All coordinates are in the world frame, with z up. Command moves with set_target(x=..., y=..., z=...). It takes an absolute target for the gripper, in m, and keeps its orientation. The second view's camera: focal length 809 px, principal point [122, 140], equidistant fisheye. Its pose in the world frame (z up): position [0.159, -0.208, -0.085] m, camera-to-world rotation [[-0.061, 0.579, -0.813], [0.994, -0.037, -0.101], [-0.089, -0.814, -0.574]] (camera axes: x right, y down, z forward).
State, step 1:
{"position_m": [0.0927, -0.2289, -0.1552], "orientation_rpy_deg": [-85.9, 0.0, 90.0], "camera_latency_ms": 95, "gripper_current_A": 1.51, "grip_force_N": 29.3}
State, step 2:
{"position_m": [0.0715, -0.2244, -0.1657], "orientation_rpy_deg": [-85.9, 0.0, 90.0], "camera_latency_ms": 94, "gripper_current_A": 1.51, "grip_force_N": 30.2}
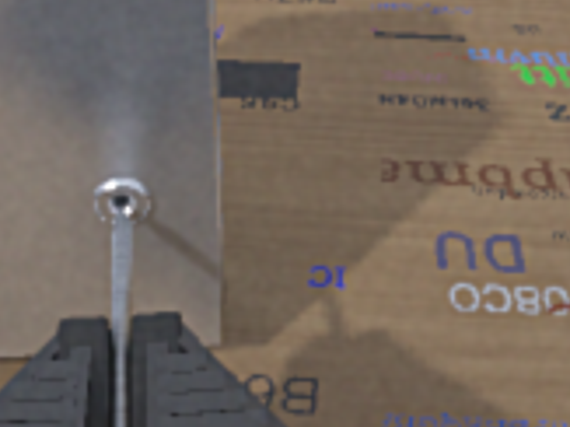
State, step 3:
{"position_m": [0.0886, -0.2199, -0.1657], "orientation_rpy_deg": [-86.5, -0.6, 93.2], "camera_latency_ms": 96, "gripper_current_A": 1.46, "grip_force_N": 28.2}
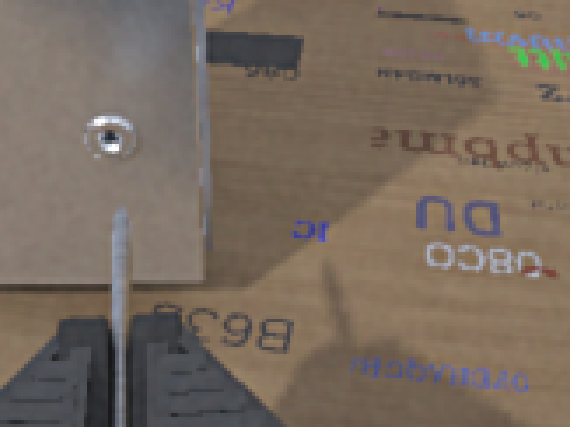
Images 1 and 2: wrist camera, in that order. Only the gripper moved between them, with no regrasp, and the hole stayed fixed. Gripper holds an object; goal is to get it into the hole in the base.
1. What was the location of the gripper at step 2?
[0.0715, -0.2244, -0.1657]

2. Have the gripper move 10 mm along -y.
set_target(x=0.0886, y=-0.2299, z=-0.1657)

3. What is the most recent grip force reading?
28.2 N
